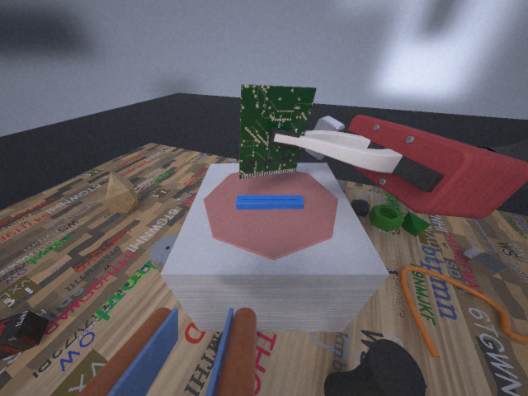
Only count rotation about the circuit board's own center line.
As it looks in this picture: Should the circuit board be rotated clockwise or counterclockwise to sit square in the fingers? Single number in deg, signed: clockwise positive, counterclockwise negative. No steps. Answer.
11
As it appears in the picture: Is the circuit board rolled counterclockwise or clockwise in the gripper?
Counterclockwise
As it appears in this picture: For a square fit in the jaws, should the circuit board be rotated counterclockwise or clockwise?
Clockwise
